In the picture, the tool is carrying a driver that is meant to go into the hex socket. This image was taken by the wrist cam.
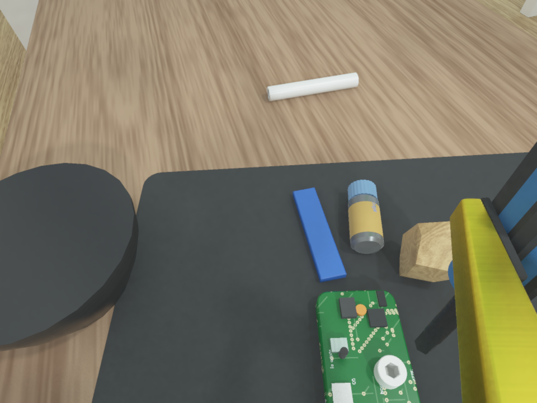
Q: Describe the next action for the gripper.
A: Swing the driver's back end 5° left and 7° down in the image, pivoting on its tip. Roll it 3° counterclockwise, as seen from its back end. Move the driver 1 mm left. Then slide it straight in.

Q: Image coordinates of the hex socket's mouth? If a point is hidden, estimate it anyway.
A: (392, 370)

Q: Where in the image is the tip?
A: (422, 345)

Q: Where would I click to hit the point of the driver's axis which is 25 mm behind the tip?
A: (451, 316)

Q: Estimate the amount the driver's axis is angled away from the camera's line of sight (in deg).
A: 33

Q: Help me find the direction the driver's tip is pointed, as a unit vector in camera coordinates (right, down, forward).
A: [-0.05, 0.70, 0.72]

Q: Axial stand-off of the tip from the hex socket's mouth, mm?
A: 44 mm

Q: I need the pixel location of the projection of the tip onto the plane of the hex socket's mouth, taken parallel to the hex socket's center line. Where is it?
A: (393, 369)

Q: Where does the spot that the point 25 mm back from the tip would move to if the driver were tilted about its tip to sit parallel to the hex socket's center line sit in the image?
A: (447, 325)
